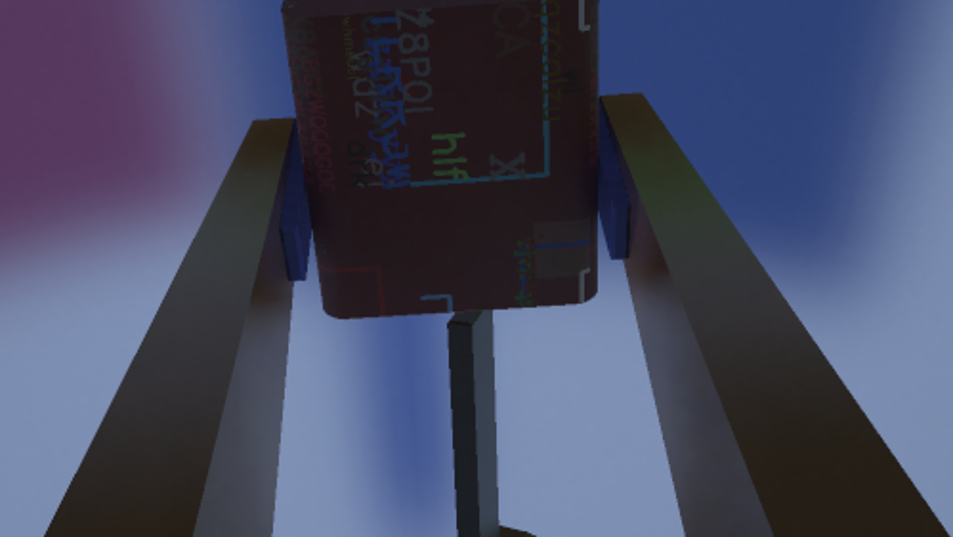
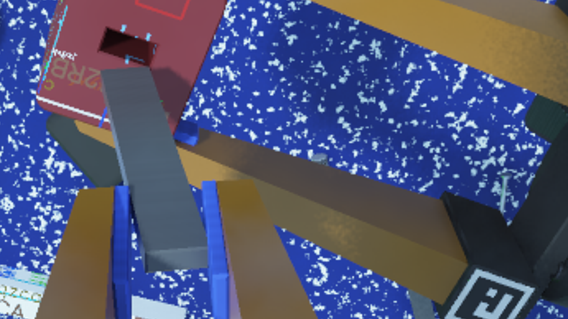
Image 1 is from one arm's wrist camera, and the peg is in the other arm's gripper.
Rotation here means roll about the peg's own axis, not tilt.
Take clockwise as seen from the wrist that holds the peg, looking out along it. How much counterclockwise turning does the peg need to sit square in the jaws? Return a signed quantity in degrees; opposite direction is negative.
2
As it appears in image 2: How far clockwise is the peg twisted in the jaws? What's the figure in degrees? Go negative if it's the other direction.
2
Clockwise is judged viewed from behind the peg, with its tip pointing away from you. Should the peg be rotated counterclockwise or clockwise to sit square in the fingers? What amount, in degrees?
2 degrees counterclockwise
